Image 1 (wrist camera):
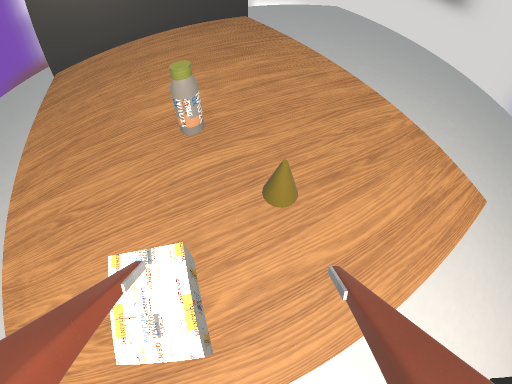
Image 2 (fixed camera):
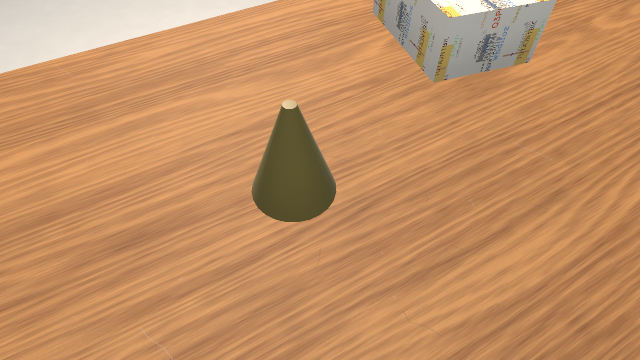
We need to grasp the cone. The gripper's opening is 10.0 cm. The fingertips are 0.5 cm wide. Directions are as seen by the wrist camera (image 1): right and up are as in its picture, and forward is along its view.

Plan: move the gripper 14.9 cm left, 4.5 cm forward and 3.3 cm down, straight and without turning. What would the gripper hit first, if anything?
Nothing
